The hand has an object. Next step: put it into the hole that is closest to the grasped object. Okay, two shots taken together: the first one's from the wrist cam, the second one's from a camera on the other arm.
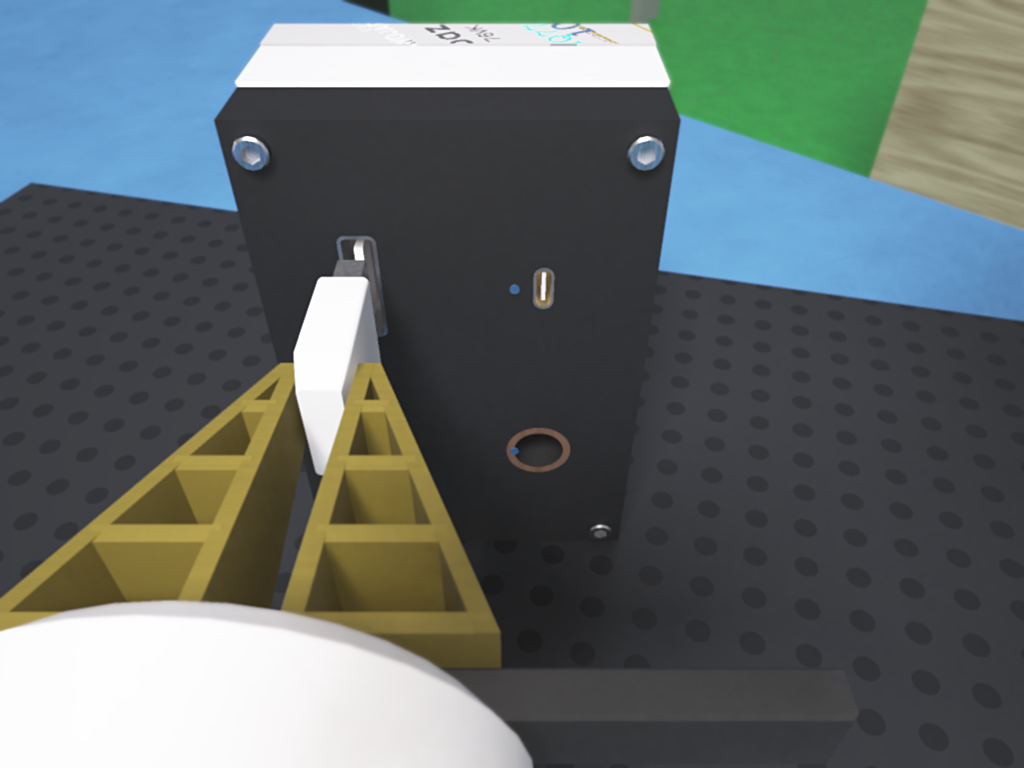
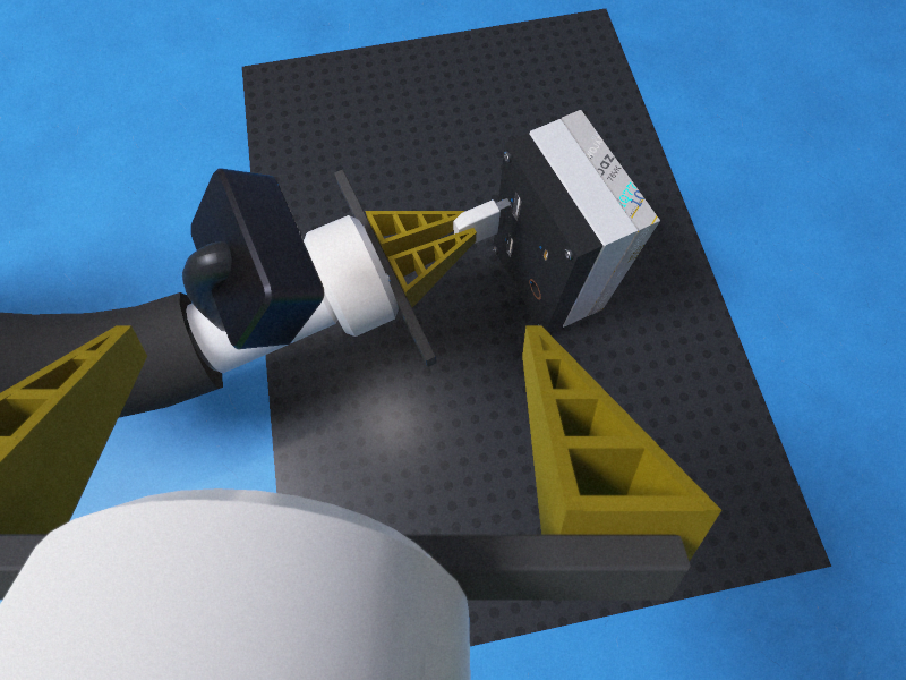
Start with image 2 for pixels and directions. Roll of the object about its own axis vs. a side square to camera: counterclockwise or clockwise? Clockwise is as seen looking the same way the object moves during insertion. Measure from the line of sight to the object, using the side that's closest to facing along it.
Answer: Counterclockwise
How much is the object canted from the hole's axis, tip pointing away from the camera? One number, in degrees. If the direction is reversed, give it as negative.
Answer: 0.0
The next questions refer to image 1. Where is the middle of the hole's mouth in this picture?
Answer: (363, 288)
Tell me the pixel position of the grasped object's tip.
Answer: (359, 307)
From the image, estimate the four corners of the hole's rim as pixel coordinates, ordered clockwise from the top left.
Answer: (339, 239), (371, 239), (384, 333), (355, 333)
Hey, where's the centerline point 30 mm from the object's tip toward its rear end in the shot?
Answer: (332, 414)
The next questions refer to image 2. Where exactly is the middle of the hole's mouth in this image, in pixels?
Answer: (516, 207)
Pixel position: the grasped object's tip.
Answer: (507, 211)
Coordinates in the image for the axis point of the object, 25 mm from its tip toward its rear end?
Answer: (470, 227)
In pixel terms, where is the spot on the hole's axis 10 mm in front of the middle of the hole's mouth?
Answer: (502, 213)
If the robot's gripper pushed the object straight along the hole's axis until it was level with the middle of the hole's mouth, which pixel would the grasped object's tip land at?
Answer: (516, 207)
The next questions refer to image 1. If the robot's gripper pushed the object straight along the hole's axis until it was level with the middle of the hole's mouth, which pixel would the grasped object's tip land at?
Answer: (363, 289)
